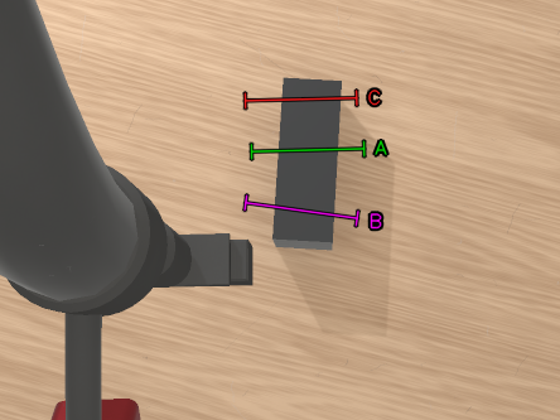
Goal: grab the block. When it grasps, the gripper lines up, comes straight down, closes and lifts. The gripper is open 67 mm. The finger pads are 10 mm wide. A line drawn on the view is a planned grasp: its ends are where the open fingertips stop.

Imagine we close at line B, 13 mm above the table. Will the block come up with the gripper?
Yes.
